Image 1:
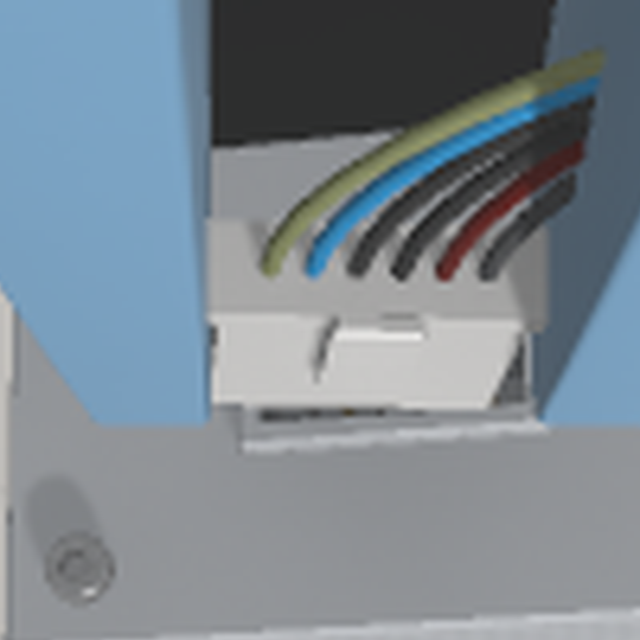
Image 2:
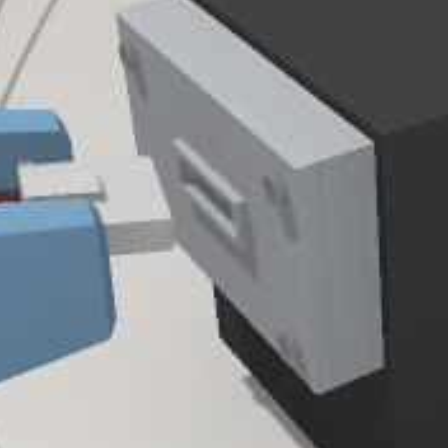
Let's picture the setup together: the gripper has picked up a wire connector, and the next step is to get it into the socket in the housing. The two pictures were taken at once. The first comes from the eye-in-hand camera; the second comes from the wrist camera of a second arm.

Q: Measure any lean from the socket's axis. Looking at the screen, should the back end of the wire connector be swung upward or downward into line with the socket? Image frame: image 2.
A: downward

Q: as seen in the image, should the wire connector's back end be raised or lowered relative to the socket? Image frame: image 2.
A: it should be lowered.

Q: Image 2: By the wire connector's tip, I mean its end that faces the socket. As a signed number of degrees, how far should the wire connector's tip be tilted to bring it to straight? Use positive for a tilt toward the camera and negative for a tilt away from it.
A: -8°

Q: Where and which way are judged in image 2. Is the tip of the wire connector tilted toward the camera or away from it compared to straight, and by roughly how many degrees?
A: Toward the camera, 8°

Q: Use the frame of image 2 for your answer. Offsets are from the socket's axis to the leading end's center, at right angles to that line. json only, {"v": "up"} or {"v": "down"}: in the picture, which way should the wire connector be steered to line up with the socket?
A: {"v": "down"}

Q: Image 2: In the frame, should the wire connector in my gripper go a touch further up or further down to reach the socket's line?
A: down

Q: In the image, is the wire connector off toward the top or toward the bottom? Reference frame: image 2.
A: Top

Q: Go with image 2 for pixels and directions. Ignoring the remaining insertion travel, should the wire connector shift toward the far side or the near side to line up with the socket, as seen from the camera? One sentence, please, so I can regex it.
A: It should shift toward the far side.

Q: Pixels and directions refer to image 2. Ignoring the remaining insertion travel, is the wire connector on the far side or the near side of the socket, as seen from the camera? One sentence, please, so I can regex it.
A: It is on the near side.
